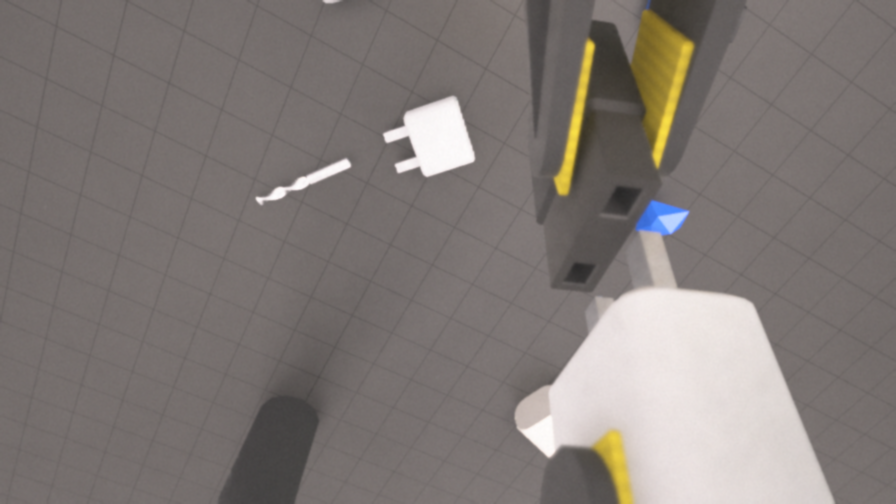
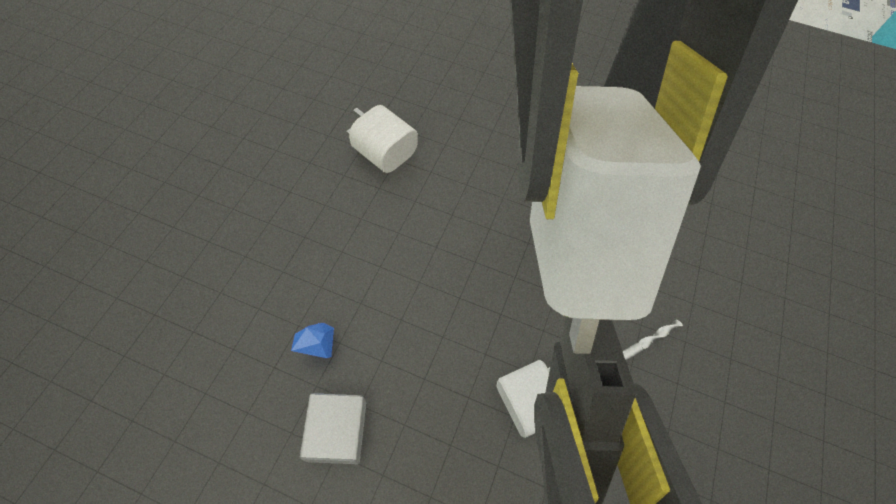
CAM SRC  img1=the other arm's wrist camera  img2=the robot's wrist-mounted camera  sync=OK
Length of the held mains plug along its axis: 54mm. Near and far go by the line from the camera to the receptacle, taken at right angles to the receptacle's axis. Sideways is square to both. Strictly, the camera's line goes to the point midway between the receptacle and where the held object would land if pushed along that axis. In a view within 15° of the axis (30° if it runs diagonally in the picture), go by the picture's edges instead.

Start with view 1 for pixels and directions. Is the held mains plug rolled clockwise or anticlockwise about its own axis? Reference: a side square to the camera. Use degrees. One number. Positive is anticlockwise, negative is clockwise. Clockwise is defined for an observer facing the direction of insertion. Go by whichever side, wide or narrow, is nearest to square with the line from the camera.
-29
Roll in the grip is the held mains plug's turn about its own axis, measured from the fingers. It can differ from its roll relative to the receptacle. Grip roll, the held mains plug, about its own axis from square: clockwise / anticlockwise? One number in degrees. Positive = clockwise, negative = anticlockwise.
0
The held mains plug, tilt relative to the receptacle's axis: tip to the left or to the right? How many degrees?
0 deg
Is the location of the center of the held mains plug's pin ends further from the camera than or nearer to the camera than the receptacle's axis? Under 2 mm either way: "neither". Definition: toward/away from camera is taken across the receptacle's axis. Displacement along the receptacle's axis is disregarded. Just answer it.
Further
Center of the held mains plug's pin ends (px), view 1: (618, 274)
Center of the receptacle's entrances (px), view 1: (599, 242)
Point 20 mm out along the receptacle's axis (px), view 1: (617, 332)
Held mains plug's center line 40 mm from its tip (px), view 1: (664, 483)
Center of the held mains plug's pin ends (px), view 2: (571, 314)
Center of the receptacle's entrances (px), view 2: (599, 339)
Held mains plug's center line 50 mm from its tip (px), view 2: (610, 135)
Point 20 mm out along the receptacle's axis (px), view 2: (616, 278)
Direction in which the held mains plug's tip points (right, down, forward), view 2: [-0.02, 0.81, 0.59]
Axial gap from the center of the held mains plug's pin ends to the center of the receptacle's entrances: 2.1 mm
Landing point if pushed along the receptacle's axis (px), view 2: (570, 320)
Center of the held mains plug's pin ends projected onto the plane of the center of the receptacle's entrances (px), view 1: (616, 266)
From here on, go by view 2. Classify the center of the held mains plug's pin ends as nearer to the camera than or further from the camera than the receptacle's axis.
Further
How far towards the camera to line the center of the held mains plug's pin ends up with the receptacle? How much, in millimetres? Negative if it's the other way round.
+4.3
